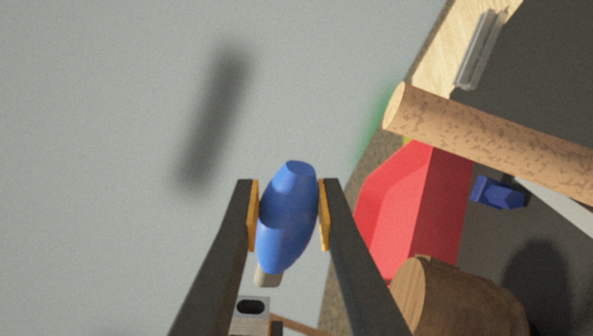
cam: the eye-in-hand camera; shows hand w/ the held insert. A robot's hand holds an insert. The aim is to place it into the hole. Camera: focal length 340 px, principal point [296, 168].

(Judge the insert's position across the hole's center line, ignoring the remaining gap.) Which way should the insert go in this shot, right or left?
It should go left.

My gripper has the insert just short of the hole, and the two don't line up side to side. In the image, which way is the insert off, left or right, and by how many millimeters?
Right, 5.5 mm

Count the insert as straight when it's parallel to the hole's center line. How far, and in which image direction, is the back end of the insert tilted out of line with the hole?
7.7° to the right

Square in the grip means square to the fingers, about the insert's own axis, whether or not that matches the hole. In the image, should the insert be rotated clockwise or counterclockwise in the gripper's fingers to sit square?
clockwise

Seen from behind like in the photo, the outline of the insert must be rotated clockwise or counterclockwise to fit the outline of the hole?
clockwise

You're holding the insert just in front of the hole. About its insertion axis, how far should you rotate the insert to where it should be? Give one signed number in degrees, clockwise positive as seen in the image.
+10.7°

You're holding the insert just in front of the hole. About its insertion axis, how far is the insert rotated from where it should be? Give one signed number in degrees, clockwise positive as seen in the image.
-10.7°
